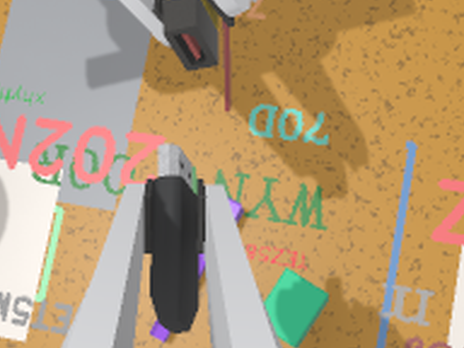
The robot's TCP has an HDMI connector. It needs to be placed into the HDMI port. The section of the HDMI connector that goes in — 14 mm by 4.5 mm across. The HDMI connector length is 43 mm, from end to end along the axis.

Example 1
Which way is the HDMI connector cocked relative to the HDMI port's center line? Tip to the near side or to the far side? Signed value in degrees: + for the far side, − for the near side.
0
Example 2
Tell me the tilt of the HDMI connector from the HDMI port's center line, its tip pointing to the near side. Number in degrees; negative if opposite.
0
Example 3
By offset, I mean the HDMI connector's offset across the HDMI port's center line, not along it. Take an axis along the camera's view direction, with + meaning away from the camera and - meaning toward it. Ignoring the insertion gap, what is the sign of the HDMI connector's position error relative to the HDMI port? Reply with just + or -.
+
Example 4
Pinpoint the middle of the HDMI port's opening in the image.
(191, 49)
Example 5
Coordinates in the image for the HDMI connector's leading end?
(177, 155)
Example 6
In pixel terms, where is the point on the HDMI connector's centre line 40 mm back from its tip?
(174, 313)
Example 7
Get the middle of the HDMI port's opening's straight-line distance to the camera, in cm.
21.4 cm
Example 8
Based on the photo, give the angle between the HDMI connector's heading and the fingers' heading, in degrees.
51 deg
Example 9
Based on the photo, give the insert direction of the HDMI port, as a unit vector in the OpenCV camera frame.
[0.01, -0.92, 0.39]
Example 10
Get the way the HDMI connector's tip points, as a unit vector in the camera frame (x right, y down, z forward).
[0.01, -0.92, 0.39]
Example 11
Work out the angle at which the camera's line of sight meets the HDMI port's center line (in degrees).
56 deg
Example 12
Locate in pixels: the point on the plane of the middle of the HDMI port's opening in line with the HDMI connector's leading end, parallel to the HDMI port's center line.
(178, 52)
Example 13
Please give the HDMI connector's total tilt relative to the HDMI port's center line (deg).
0 deg
